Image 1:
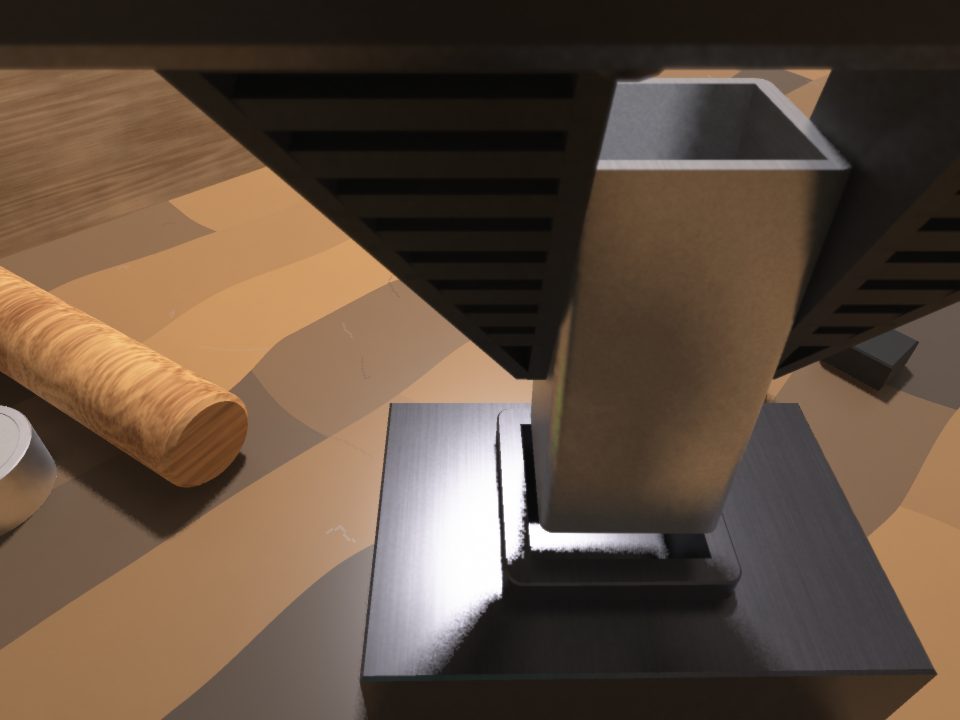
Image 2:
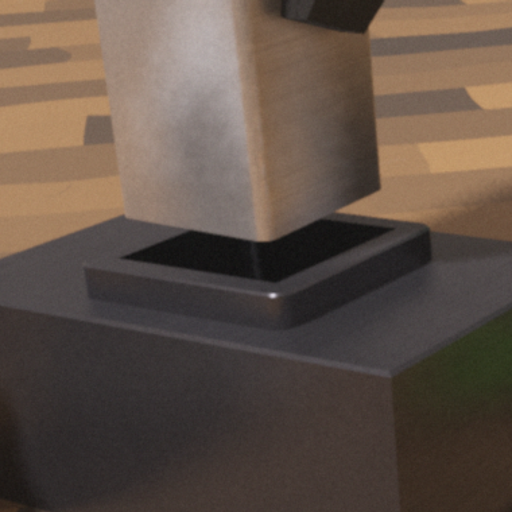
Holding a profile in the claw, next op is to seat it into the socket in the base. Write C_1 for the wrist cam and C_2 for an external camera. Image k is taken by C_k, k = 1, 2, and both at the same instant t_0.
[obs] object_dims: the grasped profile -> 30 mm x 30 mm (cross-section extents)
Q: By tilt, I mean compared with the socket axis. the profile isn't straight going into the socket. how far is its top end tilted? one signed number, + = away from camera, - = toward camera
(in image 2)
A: -3°
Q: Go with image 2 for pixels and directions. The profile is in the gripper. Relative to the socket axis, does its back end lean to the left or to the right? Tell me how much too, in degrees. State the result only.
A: Left, 1 degree
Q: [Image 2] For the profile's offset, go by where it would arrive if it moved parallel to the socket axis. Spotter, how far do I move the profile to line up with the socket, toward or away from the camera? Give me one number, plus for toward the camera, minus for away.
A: +0.6 mm
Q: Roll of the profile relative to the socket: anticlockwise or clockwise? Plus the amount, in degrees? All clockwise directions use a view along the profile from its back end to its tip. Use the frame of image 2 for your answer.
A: Clockwise, 1 degree
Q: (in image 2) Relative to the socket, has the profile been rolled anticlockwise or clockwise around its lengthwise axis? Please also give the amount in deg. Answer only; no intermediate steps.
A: Clockwise, 1 degree
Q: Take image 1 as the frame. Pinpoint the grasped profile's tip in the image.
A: [616, 464]
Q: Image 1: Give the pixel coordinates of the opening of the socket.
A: [607, 485]
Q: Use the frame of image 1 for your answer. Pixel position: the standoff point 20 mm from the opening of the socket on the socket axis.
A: [625, 413]
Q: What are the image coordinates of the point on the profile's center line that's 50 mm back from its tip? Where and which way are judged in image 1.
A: [664, 220]
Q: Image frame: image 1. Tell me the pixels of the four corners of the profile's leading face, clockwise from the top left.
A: [529, 407], [678, 407], [719, 533], [540, 533]
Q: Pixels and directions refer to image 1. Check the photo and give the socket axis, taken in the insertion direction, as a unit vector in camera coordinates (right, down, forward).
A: [-0.02, 0.74, 0.67]
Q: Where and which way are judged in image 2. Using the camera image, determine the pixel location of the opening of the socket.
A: [259, 243]
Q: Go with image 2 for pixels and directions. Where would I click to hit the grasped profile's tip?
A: [254, 201]
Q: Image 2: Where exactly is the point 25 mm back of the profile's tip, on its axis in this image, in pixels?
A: [237, 43]
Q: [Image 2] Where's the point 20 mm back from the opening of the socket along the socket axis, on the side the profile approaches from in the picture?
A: [247, 118]
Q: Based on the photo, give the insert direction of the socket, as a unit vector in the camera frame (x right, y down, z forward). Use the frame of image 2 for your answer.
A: [0.05, 0.93, 0.37]
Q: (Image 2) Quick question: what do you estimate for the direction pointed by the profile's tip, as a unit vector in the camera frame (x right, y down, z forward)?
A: [0.05, 0.91, 0.42]
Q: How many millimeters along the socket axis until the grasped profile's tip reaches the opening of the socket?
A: 6.6 mm
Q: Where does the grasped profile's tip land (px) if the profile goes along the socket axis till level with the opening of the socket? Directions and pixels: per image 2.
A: [258, 242]
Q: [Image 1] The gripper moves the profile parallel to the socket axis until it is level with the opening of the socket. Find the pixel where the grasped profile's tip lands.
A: [610, 486]
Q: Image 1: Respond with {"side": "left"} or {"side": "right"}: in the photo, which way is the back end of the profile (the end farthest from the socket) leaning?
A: {"side": "left"}
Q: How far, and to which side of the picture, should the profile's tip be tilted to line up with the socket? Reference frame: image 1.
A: 2° to the left
